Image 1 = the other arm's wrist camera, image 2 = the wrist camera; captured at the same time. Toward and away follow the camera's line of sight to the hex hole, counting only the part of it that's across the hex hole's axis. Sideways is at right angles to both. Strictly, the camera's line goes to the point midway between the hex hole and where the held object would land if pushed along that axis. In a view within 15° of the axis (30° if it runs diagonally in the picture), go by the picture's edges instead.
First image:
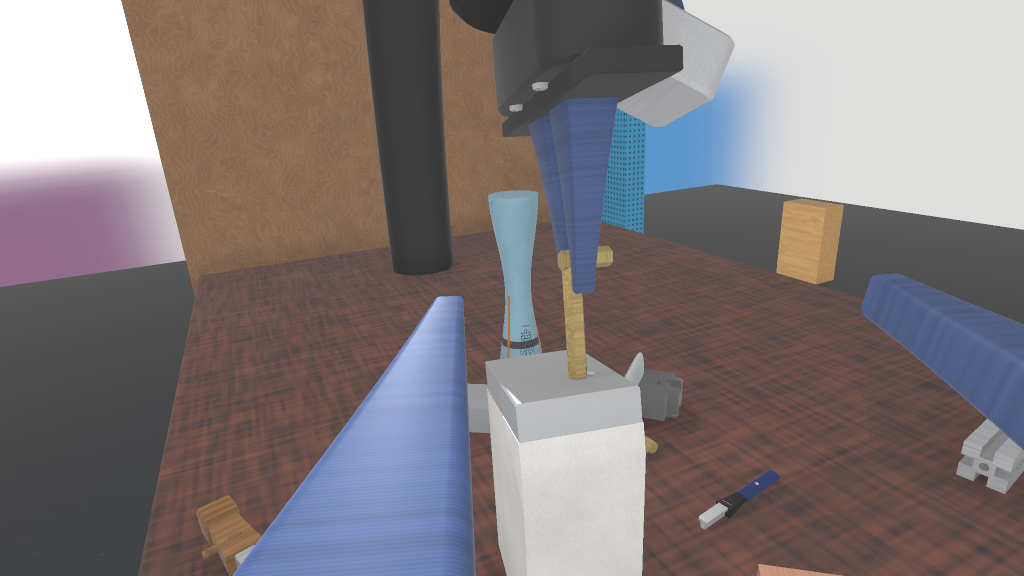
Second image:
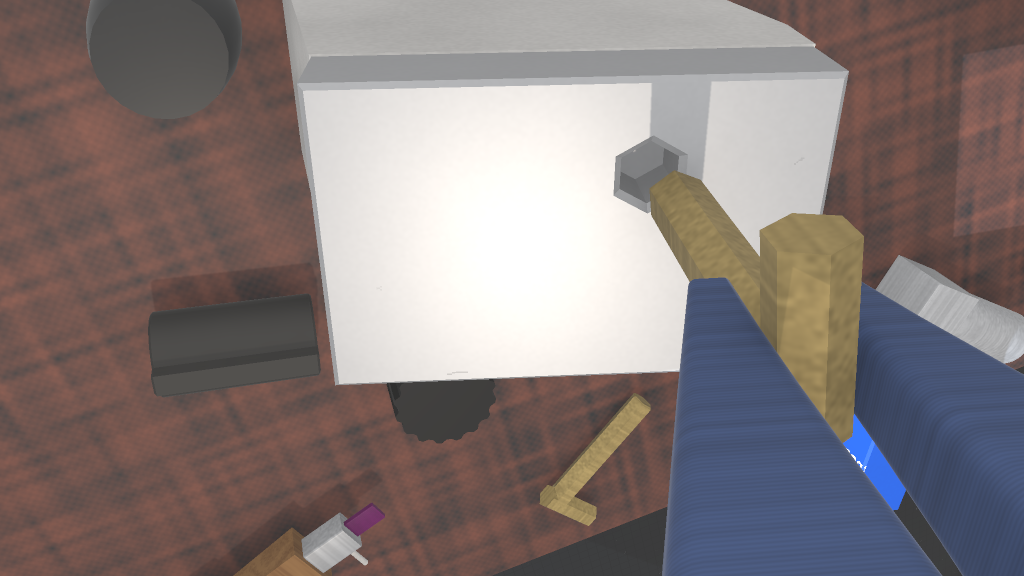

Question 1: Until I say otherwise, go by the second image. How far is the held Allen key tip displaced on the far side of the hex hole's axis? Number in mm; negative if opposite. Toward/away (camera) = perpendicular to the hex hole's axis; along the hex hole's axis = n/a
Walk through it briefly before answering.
The second image: tip at (674, 196), hex hole at (650, 175)
The first image: tip at (578, 376), hex hole at (582, 374)
Let g be the gap along the axis, d the offset away from the second image's camera, and s the offset to the right in the second image
s ≈ 1.3 mm
In the second image it looks 3.6 mm out along the axis: 0.43 g + 0.91 d - 0.01 s = 3.6
In the first image it looks -0.8 mm out along the axis: 0.96 g - 0.2 d - 0.18 s = -0.8
Solving: g = 0.2 mm, d = 3.9 mm
=> 3.9

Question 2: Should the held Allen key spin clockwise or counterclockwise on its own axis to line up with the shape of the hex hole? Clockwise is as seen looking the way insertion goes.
clockwise

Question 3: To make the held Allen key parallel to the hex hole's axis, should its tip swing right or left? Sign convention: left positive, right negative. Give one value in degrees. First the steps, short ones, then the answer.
Tip at (674, 196)
30 mm back along its center line: (759, 323)
If it were straight, that would be at (748, 328)
The difference has a component of 12.2 px right
At about 11.32 px/mm, that's 12.2 / 11.32 = 1.1 mm
Its back end leans asin(1.1 / 30) = 2° that way, so its tip points left
=> -2
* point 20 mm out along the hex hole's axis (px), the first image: (578, 318)
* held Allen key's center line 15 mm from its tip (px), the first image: (575, 334)
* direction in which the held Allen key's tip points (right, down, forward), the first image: [0.08, 0.99, 0.15]
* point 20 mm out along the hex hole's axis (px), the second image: (690, 251)
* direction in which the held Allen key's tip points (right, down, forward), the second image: [-0.09, -0.48, 0.87]
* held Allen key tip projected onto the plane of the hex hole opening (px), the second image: (674, 195)
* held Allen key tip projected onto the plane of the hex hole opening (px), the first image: (578, 377)

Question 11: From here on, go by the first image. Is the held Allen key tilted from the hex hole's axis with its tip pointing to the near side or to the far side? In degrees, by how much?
2 degrees to the far side

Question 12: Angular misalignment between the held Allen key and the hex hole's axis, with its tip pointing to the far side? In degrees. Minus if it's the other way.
2
